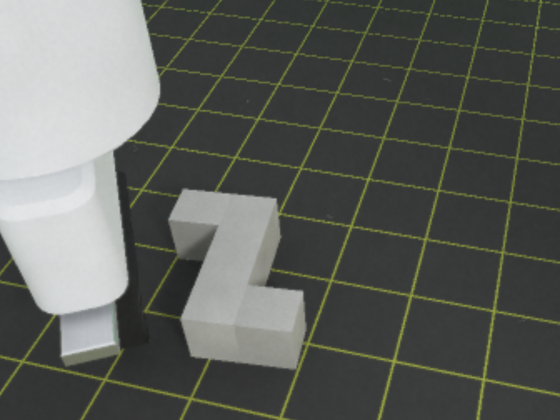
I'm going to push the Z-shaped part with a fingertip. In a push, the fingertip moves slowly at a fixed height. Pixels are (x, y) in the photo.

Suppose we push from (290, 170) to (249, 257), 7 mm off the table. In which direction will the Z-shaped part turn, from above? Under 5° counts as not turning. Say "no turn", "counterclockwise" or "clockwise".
no turn
